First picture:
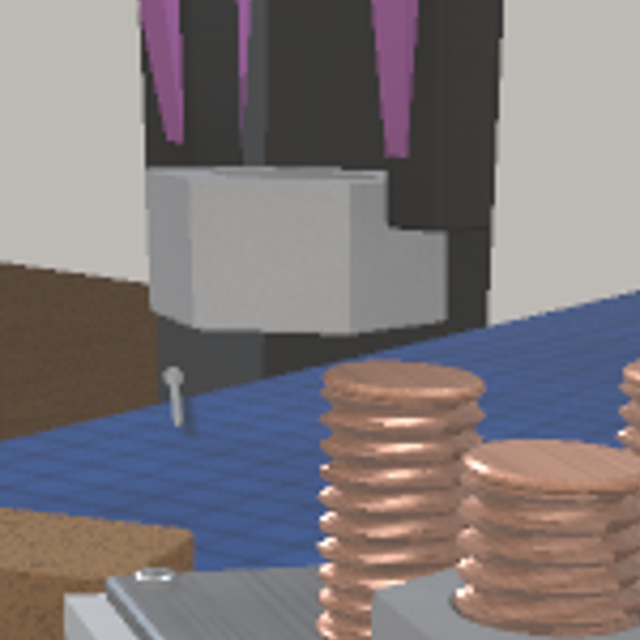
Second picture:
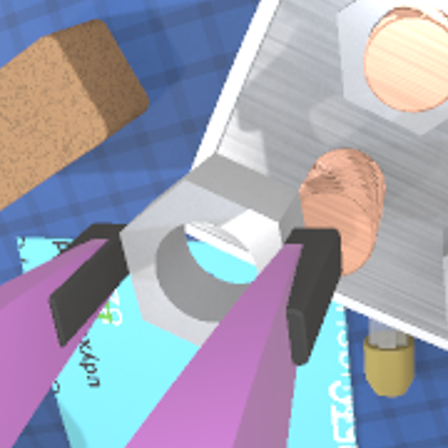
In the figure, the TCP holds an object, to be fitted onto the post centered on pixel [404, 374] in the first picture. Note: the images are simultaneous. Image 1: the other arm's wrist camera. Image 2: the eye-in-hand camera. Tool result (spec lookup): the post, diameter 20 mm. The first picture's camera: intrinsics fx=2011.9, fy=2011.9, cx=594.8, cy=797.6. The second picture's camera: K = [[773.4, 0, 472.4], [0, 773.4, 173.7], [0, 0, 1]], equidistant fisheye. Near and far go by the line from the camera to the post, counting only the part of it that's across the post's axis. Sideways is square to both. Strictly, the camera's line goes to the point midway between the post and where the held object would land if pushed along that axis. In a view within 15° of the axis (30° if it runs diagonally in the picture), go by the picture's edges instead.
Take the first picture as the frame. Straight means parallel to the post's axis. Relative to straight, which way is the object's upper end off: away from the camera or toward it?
Its upper end is off away from the camera.
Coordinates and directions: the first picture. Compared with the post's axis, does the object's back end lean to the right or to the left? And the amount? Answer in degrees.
Left, 2.2°
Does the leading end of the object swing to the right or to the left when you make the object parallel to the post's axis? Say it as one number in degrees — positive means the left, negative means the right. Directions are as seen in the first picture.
2.2
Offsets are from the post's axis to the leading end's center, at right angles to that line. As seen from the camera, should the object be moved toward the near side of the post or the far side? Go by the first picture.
near
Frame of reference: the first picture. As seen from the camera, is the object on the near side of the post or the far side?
far
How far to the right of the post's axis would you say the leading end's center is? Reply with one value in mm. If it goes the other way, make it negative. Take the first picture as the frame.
-13.1
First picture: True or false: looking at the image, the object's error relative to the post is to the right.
False
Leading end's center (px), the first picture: [297, 316]
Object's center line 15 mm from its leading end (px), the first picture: [295, 191]
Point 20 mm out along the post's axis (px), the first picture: [410, 201]
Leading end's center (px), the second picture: [232, 238]
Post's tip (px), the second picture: [328, 237]
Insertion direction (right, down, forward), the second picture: [-0.04, -0.32, 0.95]
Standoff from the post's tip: 3.9 mm
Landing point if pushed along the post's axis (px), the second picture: [236, 230]
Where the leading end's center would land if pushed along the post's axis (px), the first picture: [297, 348]
